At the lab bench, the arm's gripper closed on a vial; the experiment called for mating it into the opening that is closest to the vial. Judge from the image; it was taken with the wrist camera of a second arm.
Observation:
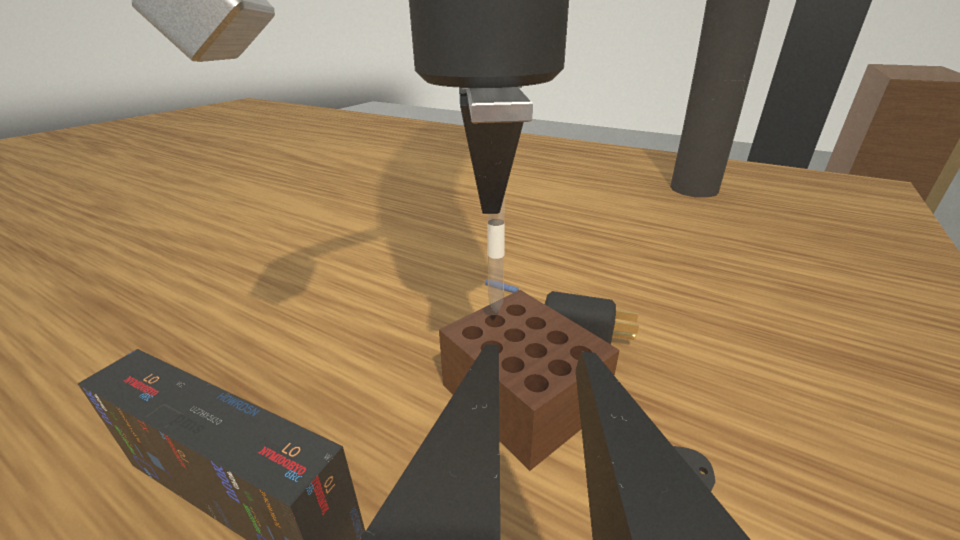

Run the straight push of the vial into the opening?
Yes. It's lined up and straight, so push it straight in.
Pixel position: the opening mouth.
(495, 320)
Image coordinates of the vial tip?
(495, 311)
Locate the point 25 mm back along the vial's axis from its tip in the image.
(496, 274)
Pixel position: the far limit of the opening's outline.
(495, 314)
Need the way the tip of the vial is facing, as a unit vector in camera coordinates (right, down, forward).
[0.02, 0.86, 0.51]
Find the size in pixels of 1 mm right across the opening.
1.7
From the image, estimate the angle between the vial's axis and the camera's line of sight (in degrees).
54
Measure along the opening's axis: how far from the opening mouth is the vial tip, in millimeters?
6.0 mm
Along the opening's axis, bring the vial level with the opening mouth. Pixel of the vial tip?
(495, 320)
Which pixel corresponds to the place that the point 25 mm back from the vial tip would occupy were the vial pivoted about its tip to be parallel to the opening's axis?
(496, 274)
